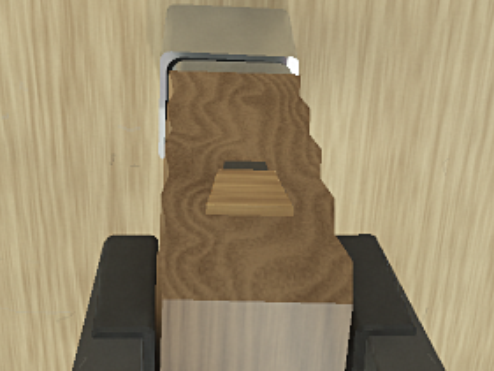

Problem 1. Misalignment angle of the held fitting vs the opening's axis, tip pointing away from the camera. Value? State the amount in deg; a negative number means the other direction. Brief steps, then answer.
Tip at (229, 110)
50 mm back along its center line: (243, 287)
If it were straight, that would be at (235, 304)
The difference has a component of 15.6 px nearer to the camera
At about 3.86 px/mm, that's 15.6 / 3.86 = 4.0 mm
Its rear end leans asin(4.0 / 50) = 5° that way, so its tip points further from the camera
Answer: 5
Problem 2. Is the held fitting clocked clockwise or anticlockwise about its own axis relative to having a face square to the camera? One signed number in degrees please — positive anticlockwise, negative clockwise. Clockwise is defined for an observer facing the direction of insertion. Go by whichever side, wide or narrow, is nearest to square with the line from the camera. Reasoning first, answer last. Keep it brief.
Across its tip, its midline runs from (174, 108) to (284, 112)
Square to the camera, that would run from (174, 114) to (284, 106)
So it's rolled about 7° clockwise
Answer: -7
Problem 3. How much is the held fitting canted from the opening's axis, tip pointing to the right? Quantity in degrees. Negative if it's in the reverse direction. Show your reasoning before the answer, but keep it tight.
Tip at (229, 110)
50 mm back along its center line: (243, 287)
If it were straight, that would be at (235, 304)
The difference has a component of 8.9 px to the right
At about 5.39 px/mm, that's 8.9 / 5.39 = 1.7 mm
Its rear end leans asin(1.7 / 50) = 2° that way, so its tip points to the left
Answer: -2
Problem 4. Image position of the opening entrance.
(226, 110)
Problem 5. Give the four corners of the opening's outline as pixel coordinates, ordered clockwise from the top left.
(166, 56), (292, 62), (282, 161), (164, 155)
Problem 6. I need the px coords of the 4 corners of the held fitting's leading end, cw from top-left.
(175, 59), (288, 63), (280, 159), (172, 156)
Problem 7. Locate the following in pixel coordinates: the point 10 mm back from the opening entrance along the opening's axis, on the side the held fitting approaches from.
(227, 139)
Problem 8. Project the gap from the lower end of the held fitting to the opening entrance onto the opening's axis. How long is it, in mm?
2.8 mm
